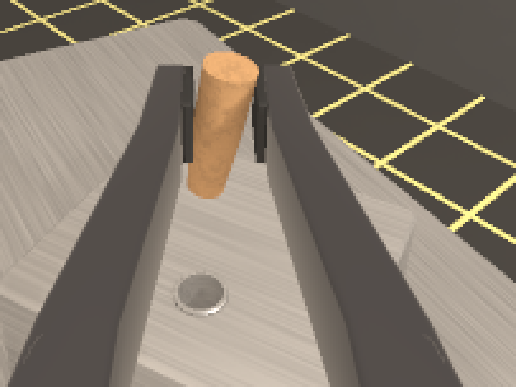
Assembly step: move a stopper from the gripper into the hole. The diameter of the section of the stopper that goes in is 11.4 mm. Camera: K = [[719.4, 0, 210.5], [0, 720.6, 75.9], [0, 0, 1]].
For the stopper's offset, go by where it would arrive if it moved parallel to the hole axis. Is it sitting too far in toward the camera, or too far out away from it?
Too far out away from it
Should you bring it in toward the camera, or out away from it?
In toward the camera
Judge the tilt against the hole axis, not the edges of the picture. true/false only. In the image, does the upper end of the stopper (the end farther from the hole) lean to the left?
false
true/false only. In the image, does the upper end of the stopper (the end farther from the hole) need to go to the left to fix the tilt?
true
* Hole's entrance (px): x=200, y=291
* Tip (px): x=205, y=185
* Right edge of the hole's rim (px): x=223, y=291
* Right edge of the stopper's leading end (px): x=224, y=187
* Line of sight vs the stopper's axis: 49°
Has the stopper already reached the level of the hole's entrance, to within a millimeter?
No
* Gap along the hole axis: 31.6 mm
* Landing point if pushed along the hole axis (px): x=204, y=281
